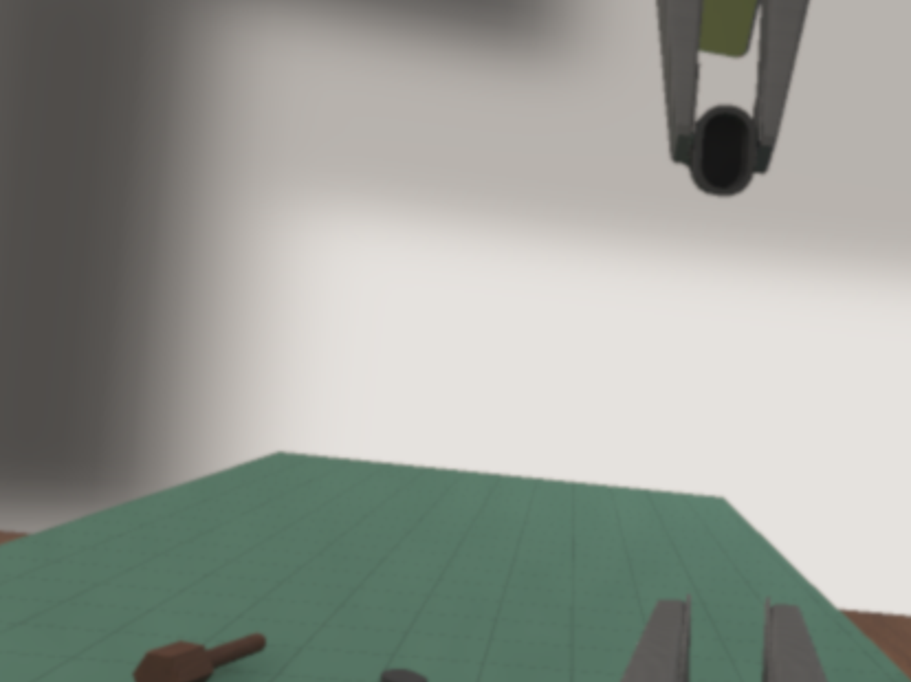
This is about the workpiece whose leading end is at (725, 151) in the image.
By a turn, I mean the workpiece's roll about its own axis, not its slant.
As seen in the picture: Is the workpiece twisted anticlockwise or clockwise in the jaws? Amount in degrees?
Anticlockwise, 4 deg
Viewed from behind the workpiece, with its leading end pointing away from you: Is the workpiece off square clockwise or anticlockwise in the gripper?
Clockwise
